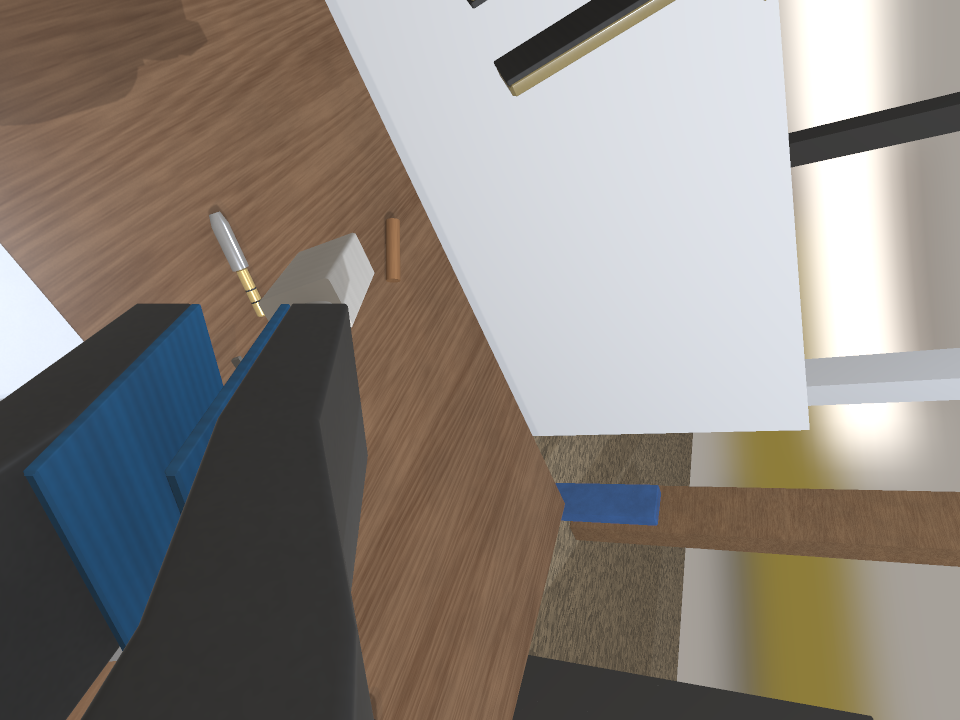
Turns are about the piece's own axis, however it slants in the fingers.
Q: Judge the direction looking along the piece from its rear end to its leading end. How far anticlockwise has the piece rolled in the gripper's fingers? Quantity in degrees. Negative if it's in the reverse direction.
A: 20

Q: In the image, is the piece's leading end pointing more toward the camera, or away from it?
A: away
